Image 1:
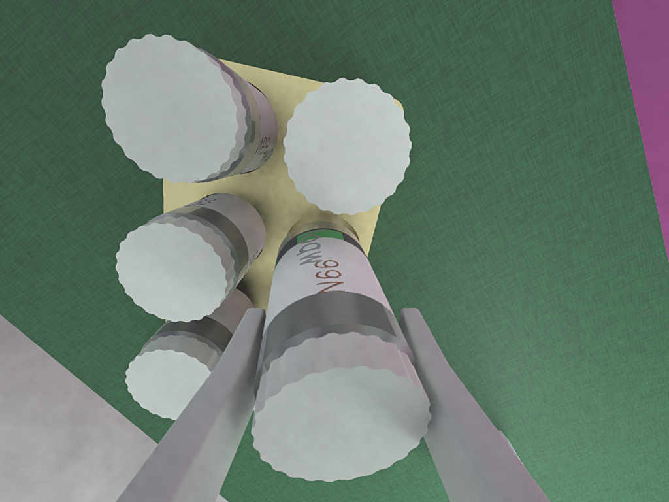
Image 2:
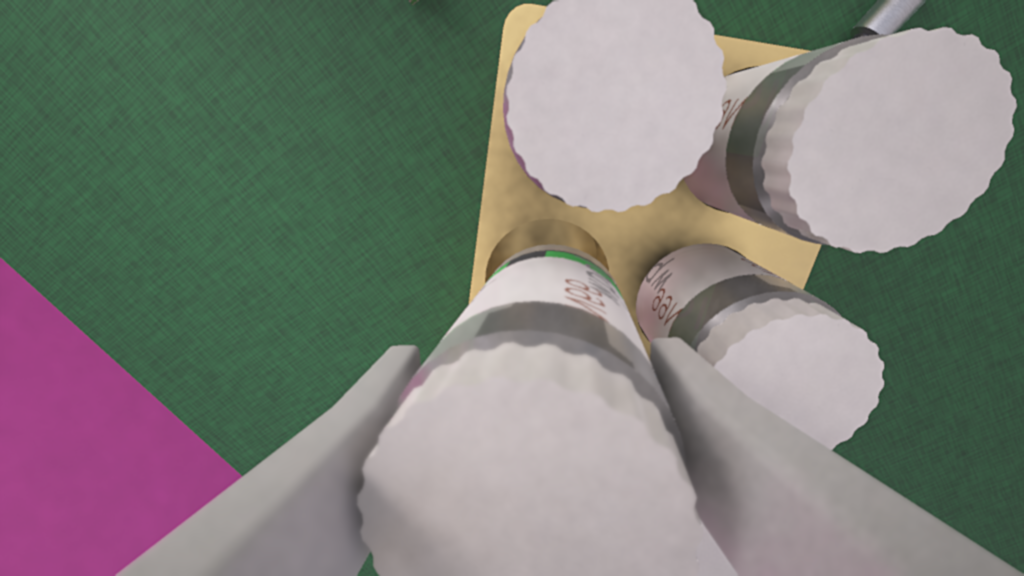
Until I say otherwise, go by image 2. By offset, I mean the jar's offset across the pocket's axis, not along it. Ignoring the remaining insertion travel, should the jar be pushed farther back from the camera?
No.
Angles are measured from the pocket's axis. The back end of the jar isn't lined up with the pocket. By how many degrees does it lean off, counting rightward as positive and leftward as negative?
-5°
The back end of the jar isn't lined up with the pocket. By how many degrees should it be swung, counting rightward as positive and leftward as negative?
+5°
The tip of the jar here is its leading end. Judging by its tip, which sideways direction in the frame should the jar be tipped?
Left
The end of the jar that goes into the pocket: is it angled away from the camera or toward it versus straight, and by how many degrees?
Away from the camera, 6°
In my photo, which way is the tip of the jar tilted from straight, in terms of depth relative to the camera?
Away from the camera
